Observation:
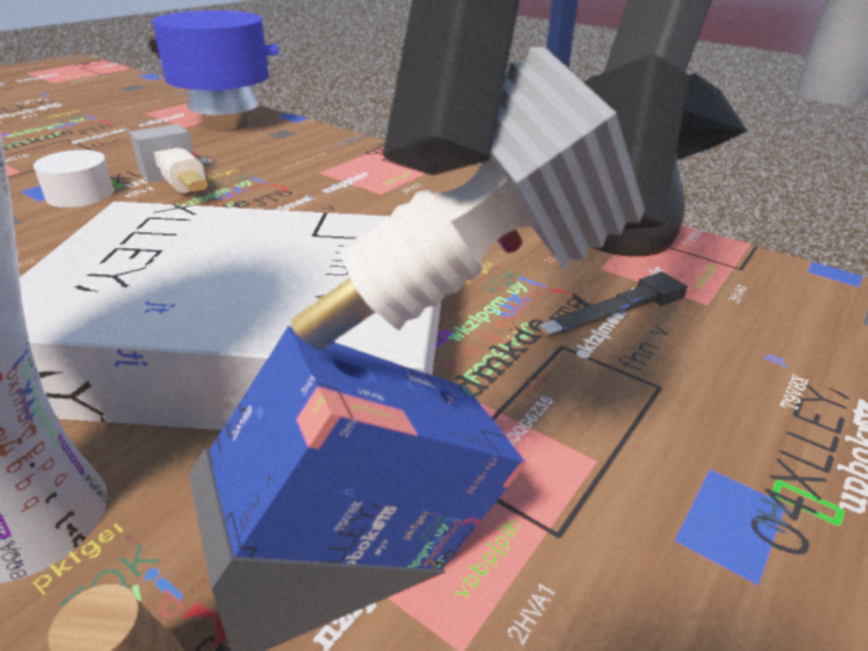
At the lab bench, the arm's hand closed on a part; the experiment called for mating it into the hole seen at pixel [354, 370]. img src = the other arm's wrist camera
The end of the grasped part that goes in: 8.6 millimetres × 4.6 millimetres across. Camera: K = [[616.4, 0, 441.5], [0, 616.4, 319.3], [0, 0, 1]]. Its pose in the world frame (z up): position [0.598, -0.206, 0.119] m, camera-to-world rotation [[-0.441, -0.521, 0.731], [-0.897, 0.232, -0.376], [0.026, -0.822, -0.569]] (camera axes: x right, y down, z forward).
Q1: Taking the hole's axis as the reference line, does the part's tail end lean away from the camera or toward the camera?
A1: Away

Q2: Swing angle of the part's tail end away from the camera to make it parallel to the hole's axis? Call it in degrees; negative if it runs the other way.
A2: -2

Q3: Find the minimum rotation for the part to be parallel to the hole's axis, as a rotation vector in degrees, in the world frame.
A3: [-19, 8, 6]

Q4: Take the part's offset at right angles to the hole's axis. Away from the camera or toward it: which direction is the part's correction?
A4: Away from the camera.

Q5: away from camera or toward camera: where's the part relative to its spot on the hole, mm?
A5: toward camera, 7 mm

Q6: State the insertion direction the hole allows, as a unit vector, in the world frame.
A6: [0.00, 0.60, -0.80]

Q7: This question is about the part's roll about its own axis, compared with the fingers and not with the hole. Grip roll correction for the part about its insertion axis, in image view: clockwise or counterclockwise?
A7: clockwise

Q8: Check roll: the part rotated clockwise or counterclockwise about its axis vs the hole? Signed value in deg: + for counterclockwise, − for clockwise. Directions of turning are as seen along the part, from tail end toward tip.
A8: 8

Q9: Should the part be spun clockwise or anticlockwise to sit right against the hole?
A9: clockwise

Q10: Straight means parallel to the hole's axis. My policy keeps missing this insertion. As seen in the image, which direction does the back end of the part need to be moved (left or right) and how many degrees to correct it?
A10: Left, 21 degrees

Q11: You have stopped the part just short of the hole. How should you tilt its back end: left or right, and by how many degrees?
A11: Left, 21°

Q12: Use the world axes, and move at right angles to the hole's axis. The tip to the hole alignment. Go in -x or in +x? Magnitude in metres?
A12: 0.000 m

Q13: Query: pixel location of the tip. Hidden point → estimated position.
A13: (306, 335)

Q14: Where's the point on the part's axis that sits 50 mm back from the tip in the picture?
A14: (556, 158)

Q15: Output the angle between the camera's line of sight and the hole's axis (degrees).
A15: 68°

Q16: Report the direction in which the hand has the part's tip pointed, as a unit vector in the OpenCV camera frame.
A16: [-0.82, 0.56, 0.14]

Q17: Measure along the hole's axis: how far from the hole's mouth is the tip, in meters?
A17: 0.004 m

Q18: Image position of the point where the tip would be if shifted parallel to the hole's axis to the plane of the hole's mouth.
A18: (295, 351)
